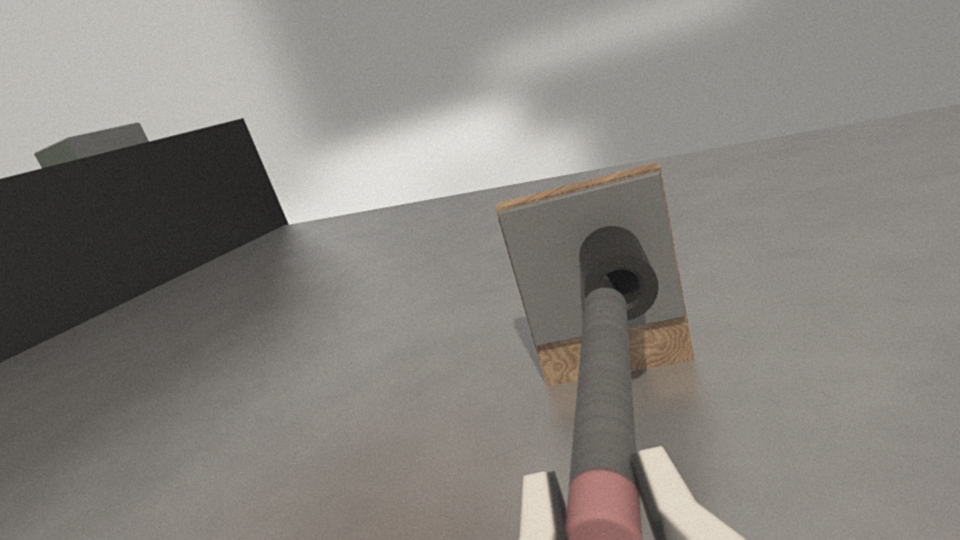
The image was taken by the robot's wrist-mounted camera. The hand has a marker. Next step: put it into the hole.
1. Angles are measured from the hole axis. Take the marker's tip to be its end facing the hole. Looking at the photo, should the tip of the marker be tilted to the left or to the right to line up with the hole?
To the left.
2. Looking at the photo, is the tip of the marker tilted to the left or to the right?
To the right.
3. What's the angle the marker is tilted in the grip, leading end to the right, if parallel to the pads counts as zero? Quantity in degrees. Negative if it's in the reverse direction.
11
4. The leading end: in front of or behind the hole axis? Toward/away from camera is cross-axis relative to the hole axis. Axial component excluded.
in front
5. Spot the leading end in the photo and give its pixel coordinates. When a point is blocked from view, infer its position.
(605, 277)
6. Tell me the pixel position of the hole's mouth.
(621, 289)
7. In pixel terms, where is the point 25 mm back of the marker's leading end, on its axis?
(605, 303)
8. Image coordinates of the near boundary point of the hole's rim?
(616, 271)
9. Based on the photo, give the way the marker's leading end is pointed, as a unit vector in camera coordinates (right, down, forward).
[0.21, -0.40, 0.89]
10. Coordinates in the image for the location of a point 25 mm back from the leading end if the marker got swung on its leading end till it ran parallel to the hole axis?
(611, 301)
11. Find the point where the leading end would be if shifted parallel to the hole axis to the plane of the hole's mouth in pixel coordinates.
(604, 273)
